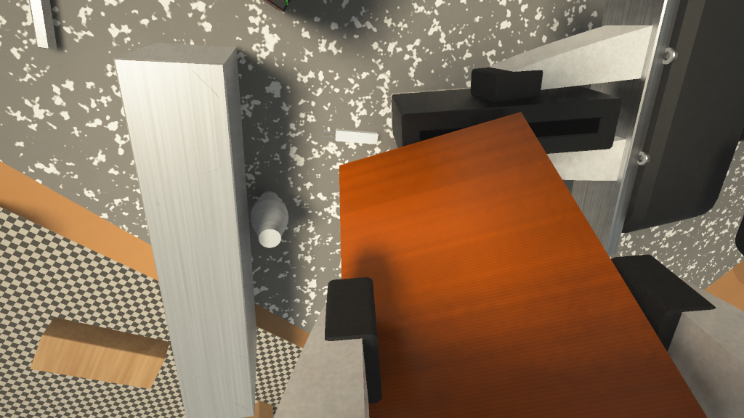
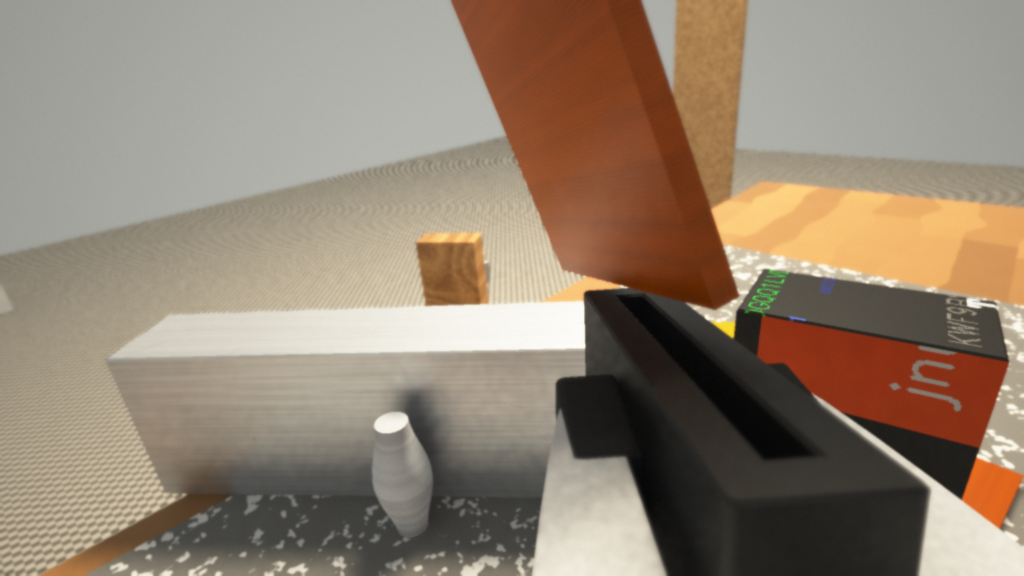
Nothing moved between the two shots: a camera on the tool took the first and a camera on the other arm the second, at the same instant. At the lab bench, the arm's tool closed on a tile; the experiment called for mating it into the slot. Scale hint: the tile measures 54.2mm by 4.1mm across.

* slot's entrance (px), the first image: (510, 132)
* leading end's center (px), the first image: (427, 144)
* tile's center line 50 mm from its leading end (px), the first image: (468, 290)
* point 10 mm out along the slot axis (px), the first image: (523, 142)
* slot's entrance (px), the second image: (681, 345)
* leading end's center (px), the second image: (627, 280)
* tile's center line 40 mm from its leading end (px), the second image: (542, 57)
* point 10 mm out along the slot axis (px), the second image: (682, 271)
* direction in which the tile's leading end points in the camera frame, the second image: [0.39, 0.89, 0.23]
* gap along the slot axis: 3.1 mm
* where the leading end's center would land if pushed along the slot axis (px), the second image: (627, 297)
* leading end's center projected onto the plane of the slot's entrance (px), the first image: (425, 141)

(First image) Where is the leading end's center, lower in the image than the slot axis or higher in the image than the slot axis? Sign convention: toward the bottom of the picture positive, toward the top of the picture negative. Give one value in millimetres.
+2.5

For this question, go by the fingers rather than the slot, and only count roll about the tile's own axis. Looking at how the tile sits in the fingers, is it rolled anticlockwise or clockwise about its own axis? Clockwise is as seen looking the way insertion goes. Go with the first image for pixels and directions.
anticlockwise

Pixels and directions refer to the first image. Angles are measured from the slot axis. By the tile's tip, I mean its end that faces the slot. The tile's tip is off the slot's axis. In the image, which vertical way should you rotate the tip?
Down

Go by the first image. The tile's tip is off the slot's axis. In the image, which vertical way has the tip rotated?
Up

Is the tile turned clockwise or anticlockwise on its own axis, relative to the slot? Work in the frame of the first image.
anticlockwise

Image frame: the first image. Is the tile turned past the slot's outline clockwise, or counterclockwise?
counterclockwise

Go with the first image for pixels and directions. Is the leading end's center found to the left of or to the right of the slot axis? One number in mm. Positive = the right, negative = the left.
-25.6

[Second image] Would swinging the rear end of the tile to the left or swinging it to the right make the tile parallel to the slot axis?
right

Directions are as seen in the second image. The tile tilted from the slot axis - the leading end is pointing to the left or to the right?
right
